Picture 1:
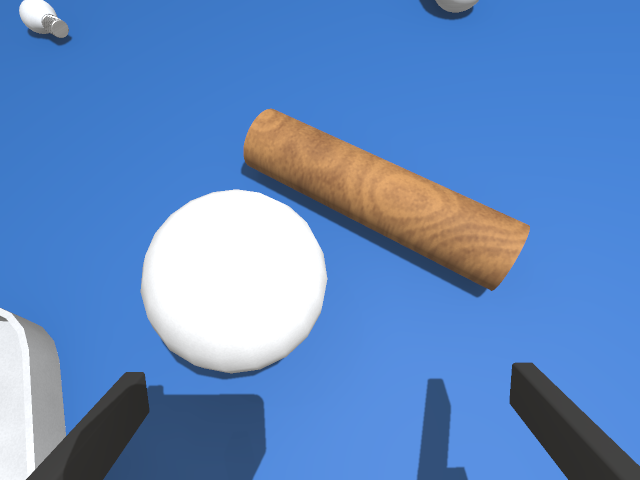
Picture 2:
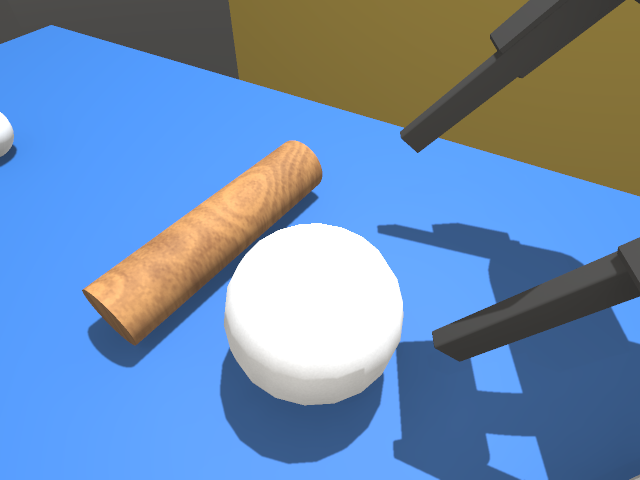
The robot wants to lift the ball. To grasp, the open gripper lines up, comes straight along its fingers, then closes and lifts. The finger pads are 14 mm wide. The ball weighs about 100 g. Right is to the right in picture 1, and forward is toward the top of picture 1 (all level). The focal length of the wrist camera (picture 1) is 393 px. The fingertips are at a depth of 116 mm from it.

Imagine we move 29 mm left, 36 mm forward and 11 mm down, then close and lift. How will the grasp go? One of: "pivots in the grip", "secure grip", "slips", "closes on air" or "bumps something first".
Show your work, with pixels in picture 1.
Open fingertips: (102, 291) and (394, 283)
Their height above the table: 42 mm
Way in: clear.
The fingers overlap it by 25 mm from their tips.
Width at the pads: 64 mm
Once gripped, the pads press on it about 15° from head-on.
Weight: about 100 g
Center of mass: (238, 279)
The pads can hold that.
Answer: secure grip

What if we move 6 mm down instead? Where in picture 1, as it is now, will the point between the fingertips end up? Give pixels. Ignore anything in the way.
(328, 390)

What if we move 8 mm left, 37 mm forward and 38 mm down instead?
(307, 309)
